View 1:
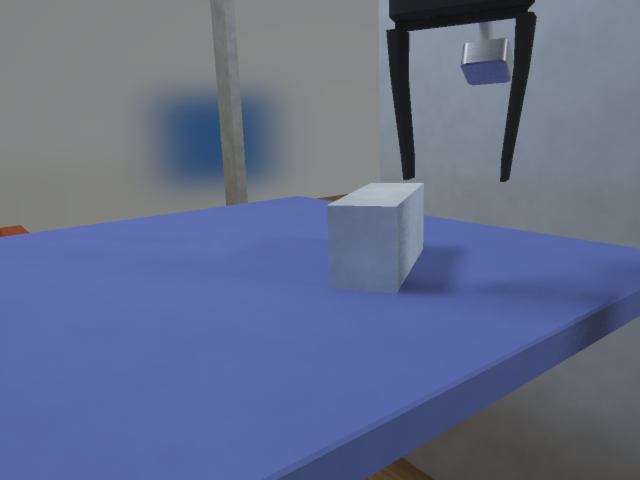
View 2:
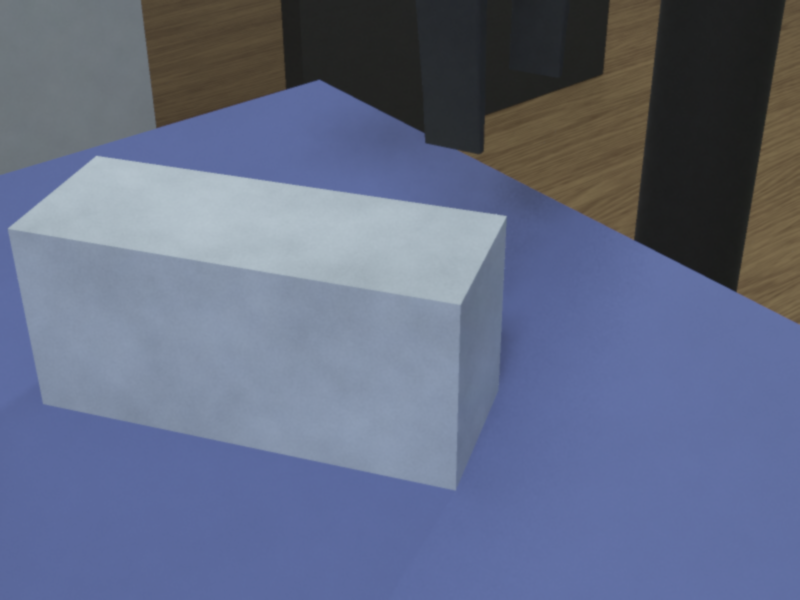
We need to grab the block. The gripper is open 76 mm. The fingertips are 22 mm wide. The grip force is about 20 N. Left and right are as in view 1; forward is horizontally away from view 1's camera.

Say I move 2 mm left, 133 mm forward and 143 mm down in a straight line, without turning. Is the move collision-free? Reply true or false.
false
